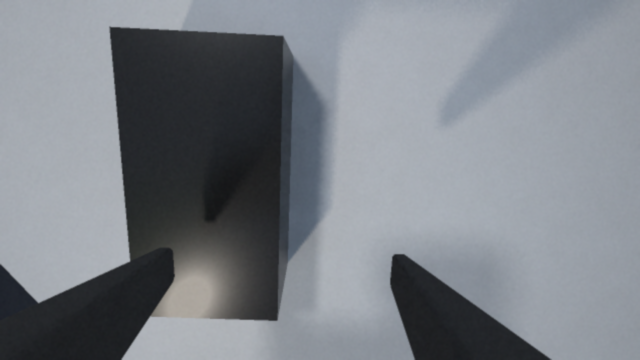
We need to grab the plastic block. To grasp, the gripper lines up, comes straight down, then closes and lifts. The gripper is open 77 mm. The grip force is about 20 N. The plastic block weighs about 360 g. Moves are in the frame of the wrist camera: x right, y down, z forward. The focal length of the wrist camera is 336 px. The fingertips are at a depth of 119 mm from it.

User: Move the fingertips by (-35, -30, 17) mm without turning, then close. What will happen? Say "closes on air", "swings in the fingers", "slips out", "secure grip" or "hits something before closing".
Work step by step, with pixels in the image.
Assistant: Open fingertips: (104, 178) and (295, 184)
Their height above the table: 51 mm
Way in: clear.
The fingers overlap it by 3 mm from their tips.
Width at the pads: 61 mm
Once gripped, the pads press on it head-on.
Weight: about 360 g
Center of mass: (221, 174), 3 mm horizontally from the middle of where it's gripped
The pads can hold that.
Answer: secure grip
